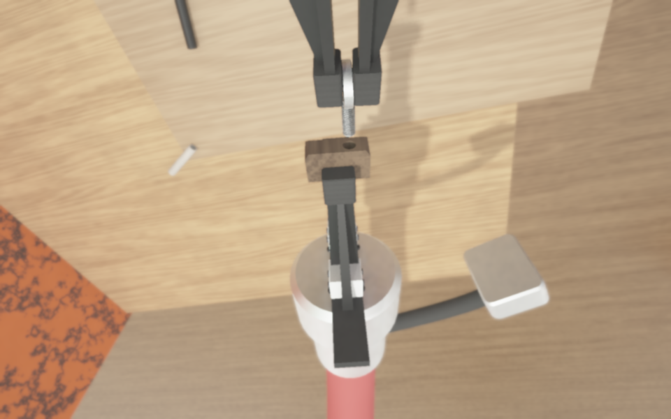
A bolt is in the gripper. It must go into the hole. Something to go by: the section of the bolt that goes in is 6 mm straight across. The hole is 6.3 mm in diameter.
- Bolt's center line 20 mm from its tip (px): (347, 92)
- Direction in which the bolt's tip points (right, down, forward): [0.06, 0.65, 0.76]
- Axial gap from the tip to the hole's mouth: 6.8 mm

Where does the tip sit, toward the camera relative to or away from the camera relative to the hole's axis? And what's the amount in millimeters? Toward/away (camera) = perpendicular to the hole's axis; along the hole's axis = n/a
0.0 mm
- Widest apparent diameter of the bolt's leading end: 13 px
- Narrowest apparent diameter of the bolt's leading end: 8 px
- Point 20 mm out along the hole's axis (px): (348, 107)
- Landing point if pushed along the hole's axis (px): (349, 144)
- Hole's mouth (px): (349, 144)
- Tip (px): (348, 133)
